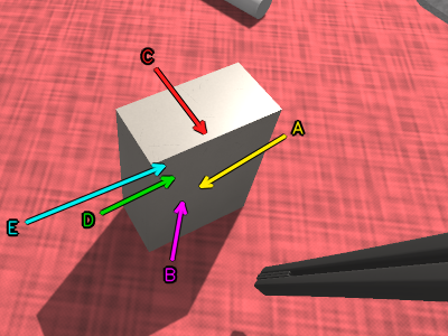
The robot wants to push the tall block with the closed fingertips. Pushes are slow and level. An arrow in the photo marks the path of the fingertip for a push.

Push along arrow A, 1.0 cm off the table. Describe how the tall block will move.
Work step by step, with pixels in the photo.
The push goes from [284, 136] to [201, 186].
In the photo, it goes mostly left.
The center of mass is at [189, 165]. Projected to the push's height, it's at [185, 196].
The push's line passes through the center of mass.
Pushing left, through the center of mass, slides it with almost no turn.
Answer: It slides along with almost no turn.
